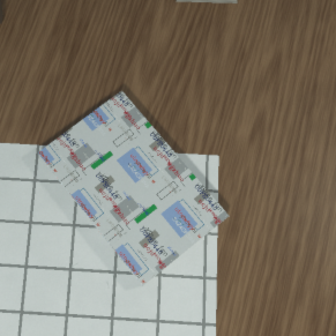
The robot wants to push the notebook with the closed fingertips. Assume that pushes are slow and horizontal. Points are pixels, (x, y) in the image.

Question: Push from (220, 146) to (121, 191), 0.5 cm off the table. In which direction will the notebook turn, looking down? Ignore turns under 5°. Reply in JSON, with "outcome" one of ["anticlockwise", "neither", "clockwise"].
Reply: {"outcome": "neither"}
